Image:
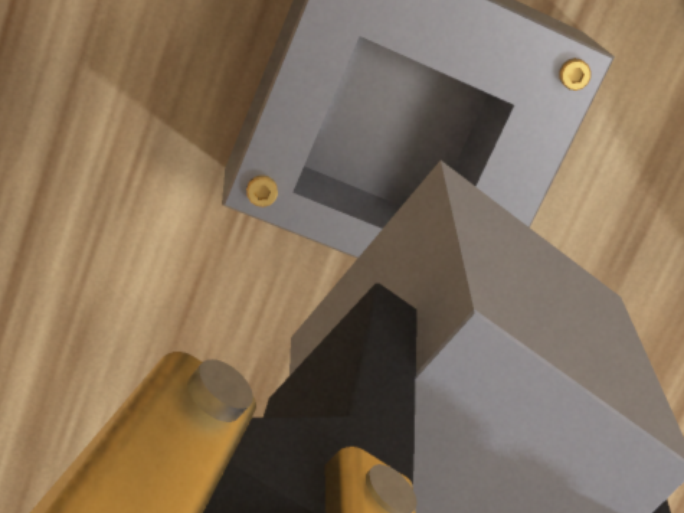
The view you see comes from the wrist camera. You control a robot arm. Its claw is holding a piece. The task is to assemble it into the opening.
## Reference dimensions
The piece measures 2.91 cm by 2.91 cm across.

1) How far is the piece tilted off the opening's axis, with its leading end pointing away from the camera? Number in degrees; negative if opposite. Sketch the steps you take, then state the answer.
If it were straight, the piece would be seen about 23° from end-on
It's seen about 28° from end-on
Its rear end leans 28 - 23 = 5° further from the camera, so its leading end points nearer to the camera
Answer: -5
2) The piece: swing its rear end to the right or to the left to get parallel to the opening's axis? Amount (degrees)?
Right, 4 degrees
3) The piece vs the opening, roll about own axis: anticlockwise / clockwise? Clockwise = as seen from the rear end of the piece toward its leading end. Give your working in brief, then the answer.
Across its leading end, its midline runs from [383, 397] to [533, 230]
Matched to the opening, that would run from [407, 409] to [509, 216]
So it's rolled about 14° clockwise
Answer: Clockwise
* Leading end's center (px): [456, 316]
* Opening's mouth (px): [403, 148]
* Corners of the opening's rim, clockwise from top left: [359, 35], [514, 105], [443, 253], [292, 192]
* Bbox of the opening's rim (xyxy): [292, 35, 514, 253]
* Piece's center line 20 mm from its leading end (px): [472, 398]
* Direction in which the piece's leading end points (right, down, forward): [-0.08, -0.49, 0.87]
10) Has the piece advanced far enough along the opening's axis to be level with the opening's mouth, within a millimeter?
No
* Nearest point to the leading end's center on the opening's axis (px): [464, 310]
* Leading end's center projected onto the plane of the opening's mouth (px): [397, 153]
